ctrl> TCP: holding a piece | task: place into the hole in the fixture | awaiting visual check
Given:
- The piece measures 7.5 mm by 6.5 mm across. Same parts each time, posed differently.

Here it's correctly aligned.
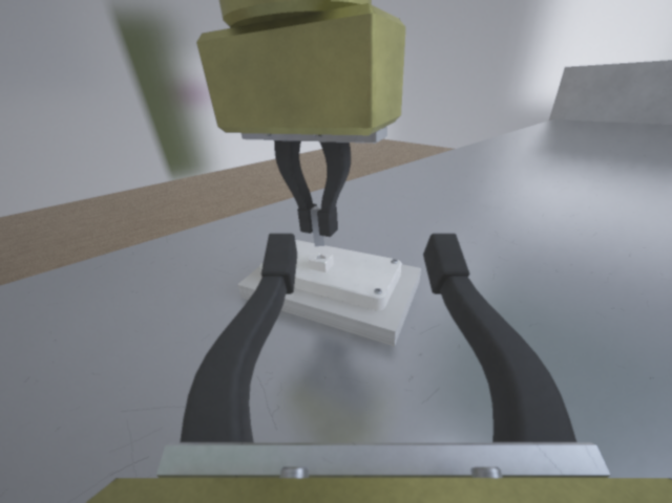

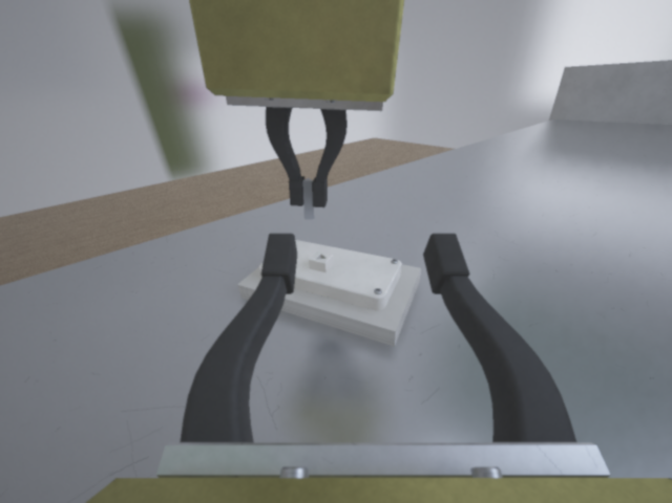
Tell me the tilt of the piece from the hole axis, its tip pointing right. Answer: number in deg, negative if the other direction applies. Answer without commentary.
-4
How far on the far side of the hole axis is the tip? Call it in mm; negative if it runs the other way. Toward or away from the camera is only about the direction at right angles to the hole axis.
12.2
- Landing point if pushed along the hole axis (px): (312, 249)
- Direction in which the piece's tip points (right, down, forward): [-0.02, 0.84, 0.55]

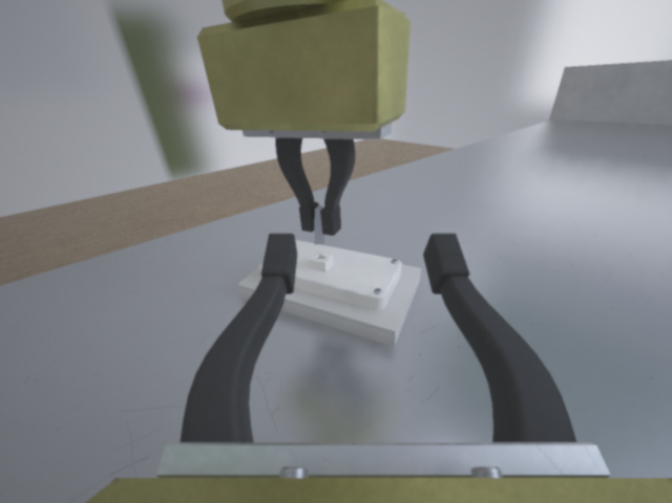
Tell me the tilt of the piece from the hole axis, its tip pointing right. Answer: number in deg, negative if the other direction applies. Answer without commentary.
-6
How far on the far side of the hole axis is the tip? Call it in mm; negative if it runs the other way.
-0.3
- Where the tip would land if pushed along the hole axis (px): (320, 257)
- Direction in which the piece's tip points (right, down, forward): [-0.06, 0.80, 0.60]

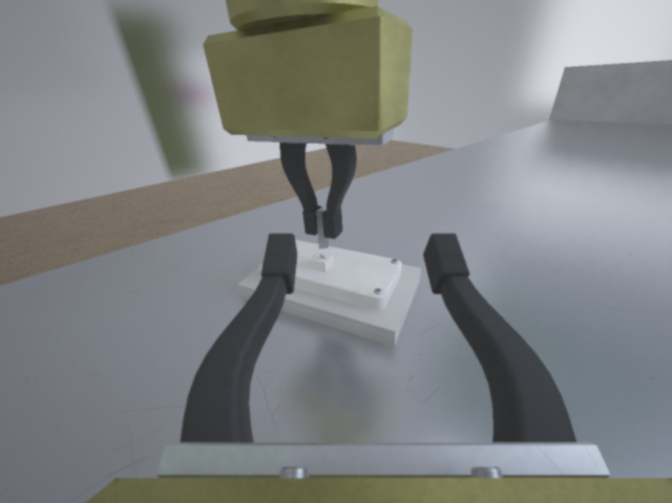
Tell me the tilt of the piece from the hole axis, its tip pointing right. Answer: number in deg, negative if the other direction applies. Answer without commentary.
-2
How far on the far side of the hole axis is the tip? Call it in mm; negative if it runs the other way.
-2.0
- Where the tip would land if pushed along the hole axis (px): (324, 257)
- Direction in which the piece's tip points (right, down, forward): [0.03, 0.88, 0.47]

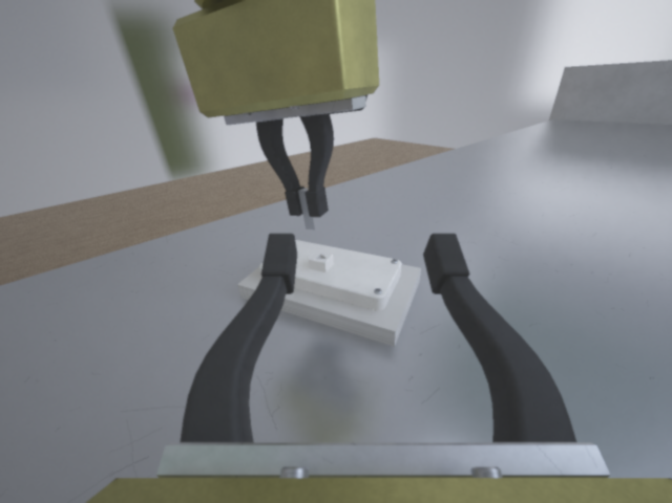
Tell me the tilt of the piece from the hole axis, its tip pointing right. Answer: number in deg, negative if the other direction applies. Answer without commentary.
4
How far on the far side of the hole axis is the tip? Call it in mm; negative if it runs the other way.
4.6
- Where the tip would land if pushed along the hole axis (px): (314, 254)
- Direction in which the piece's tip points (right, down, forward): [0.13, 0.87, 0.47]

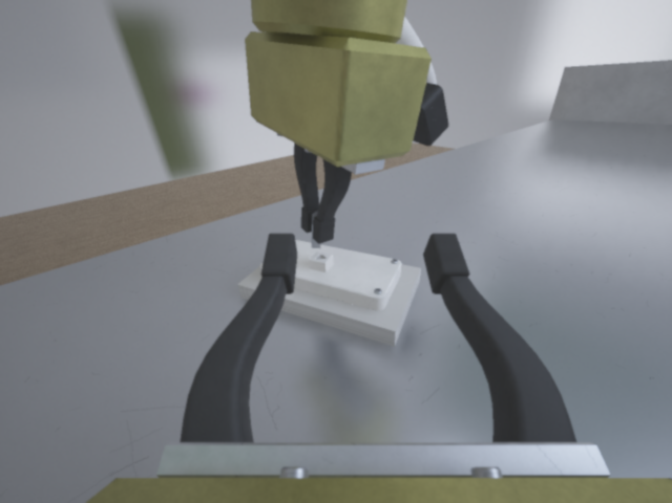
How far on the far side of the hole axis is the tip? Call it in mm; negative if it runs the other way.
6.5
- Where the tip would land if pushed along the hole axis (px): (316, 253)
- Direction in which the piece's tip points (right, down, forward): [-0.08, 0.81, 0.58]

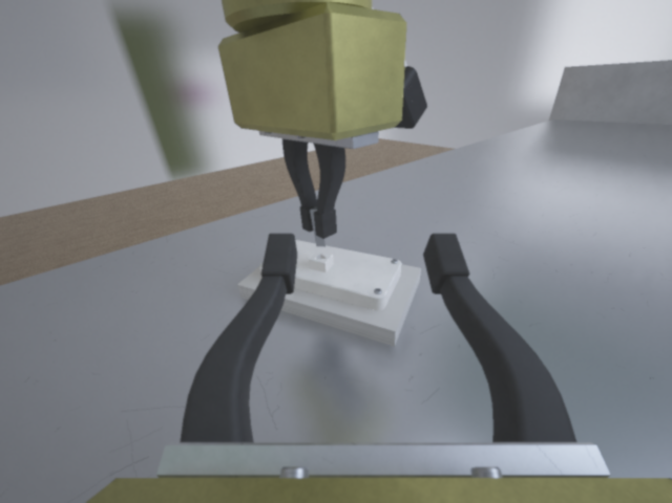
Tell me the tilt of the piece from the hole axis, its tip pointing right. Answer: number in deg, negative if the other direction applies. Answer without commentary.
3
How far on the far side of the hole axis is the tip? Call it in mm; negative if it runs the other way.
-0.4
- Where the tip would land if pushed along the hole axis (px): (323, 256)
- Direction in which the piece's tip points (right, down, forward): [0.12, 0.87, 0.48]

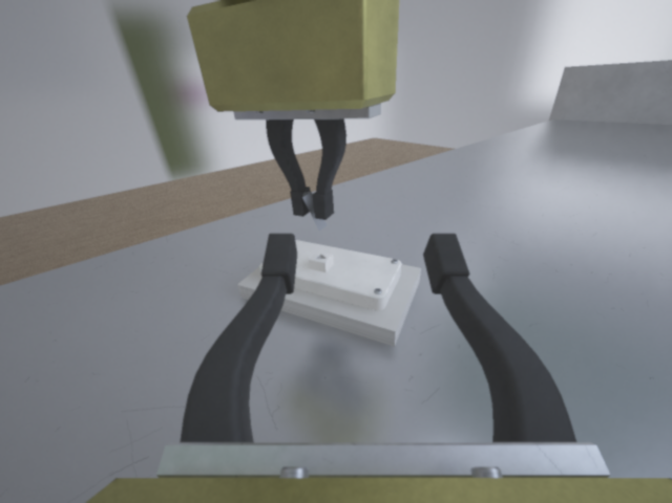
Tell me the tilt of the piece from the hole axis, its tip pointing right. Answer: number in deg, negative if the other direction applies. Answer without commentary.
17
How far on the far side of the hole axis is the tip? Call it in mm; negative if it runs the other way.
4.6
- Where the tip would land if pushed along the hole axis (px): (324, 253)
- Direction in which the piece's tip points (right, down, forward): [0.34, 0.72, 0.60]
